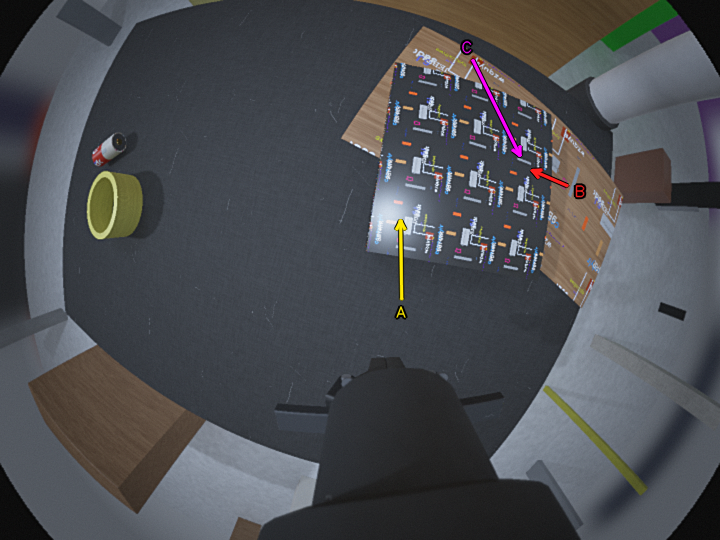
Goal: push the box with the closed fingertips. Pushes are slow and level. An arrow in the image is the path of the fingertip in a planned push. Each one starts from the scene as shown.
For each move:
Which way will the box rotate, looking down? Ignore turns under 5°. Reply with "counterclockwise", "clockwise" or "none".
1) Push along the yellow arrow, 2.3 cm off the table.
clockwise
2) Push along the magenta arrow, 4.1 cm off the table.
clockwise
